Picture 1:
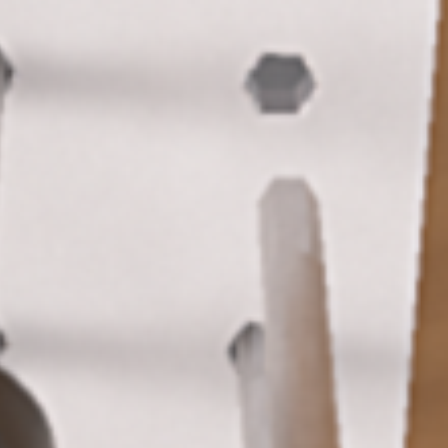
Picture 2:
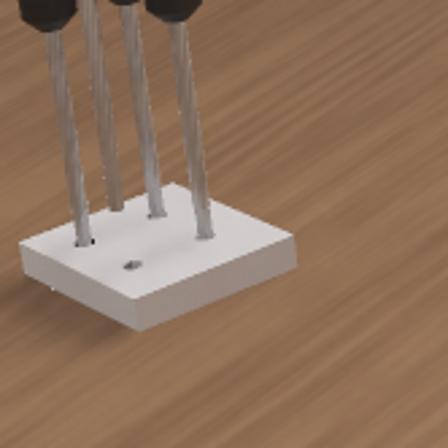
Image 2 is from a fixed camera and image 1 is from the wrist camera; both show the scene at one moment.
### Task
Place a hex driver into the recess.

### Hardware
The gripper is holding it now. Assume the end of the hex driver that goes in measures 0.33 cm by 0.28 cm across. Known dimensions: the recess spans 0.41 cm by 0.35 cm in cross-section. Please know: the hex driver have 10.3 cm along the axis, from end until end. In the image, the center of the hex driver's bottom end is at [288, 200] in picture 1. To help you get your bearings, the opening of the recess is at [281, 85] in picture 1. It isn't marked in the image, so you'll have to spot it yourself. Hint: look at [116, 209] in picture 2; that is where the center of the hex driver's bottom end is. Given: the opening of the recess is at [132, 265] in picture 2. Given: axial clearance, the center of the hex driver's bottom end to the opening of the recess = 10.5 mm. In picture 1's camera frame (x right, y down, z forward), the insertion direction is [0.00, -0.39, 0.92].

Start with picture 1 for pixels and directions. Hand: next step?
Turn the hex driver 2° clockwise, as seen from its tail end. Move the hex driver 2.3 mm to the near side. Then push it straight in.
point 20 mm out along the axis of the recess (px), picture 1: [296, 232]
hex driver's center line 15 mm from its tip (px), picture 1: [296, 322]
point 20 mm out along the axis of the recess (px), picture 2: [117, 164]
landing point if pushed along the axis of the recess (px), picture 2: [124, 262]
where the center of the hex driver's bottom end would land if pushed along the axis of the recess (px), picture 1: [280, 124]
